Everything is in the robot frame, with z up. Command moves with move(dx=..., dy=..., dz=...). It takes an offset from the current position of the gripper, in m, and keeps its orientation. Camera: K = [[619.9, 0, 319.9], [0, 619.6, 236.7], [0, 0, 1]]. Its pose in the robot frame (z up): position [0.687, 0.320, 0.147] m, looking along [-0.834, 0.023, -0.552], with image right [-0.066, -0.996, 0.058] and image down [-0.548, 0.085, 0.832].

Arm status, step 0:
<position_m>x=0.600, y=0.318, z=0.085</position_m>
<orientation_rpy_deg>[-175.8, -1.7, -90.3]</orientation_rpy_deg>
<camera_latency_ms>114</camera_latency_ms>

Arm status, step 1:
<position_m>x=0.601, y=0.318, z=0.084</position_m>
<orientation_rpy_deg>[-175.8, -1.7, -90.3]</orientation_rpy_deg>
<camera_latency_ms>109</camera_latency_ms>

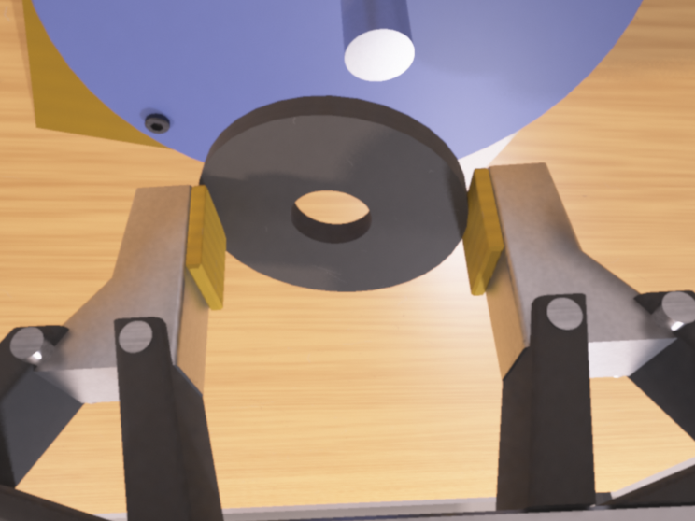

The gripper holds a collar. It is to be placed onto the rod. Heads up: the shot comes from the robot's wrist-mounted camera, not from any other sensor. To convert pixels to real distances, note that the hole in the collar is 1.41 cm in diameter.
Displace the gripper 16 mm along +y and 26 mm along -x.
move(dx=-0.026, dy=0.016, dz=0.000)
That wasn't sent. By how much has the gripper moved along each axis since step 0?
x=0.001, y=0.000, z=-0.001
